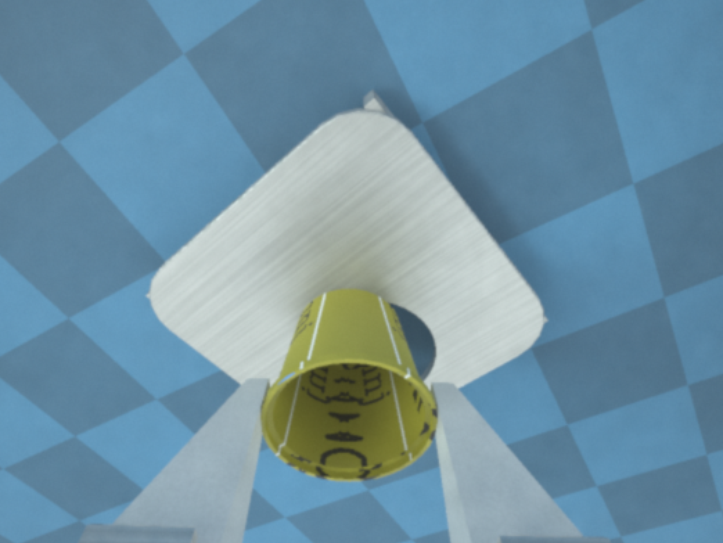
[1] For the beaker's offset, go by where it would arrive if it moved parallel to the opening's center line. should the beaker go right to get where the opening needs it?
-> yes

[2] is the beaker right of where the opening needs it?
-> no

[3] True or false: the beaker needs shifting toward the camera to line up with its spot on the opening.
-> False
